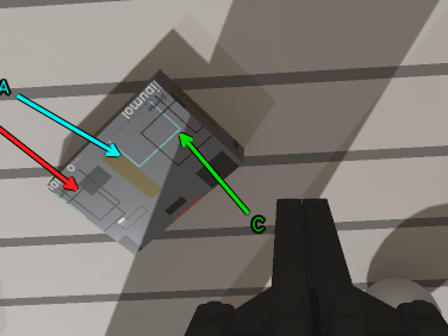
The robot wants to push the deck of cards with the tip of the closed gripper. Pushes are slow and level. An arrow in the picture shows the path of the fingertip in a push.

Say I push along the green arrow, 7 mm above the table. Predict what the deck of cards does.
It slides, and turns counterclockwise by about 40° (seen from above).
